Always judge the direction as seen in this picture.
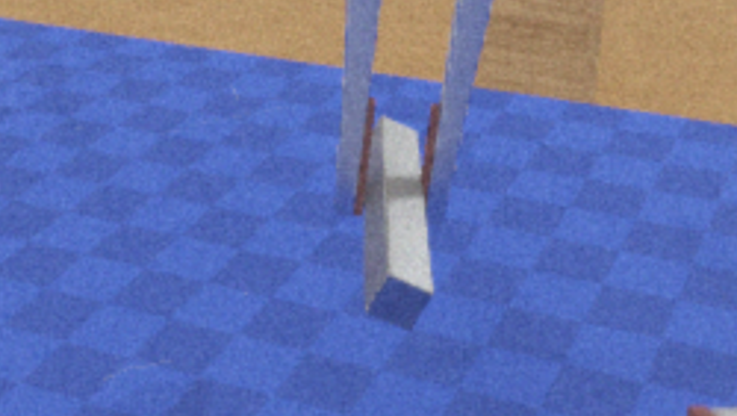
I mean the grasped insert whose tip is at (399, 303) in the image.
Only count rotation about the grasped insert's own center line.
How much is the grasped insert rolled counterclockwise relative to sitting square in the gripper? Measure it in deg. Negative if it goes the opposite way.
-21.3
